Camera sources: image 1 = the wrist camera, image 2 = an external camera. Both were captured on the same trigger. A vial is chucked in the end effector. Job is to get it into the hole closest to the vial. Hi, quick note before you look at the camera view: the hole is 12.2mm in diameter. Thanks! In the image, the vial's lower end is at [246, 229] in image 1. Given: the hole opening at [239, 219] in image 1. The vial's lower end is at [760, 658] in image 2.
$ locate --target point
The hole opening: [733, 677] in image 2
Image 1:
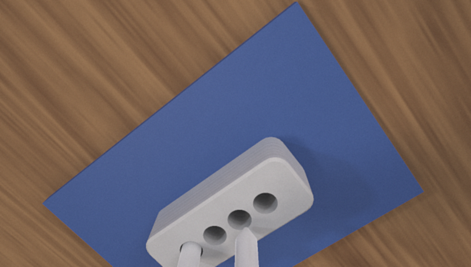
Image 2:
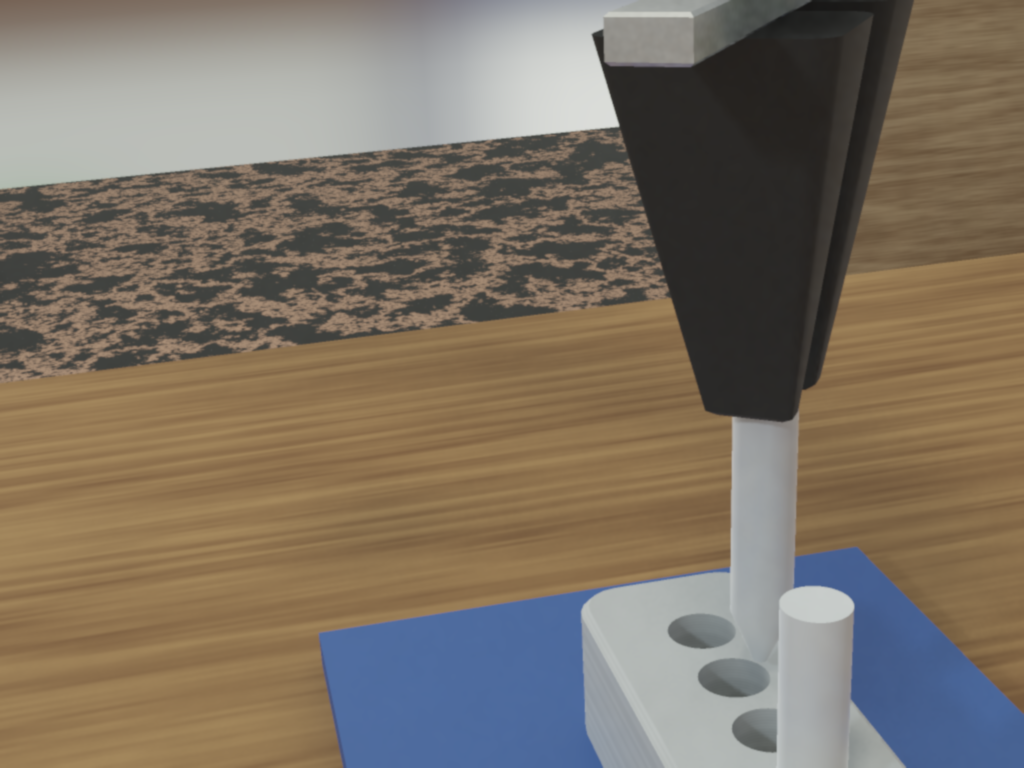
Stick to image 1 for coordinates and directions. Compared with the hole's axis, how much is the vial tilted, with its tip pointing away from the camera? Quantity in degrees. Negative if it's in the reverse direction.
0

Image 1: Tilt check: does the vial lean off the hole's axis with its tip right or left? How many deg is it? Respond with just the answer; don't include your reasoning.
0°

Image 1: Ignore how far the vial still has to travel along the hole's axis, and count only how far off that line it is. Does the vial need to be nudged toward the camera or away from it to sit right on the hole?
Toward it

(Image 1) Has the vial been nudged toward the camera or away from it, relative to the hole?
Away from it
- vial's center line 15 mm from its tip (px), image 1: [246, 250]
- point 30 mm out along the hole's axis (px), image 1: [238, 262]
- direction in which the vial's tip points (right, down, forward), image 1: [0.02, -0.37, 0.93]
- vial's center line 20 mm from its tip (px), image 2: [762, 552]
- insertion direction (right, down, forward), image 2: [0.05, 0.93, 0.36]
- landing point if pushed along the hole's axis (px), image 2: [760, 671]
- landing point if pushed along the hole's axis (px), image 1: [246, 226]

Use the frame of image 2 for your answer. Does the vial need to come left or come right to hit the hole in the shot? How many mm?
Left, 4.4 mm
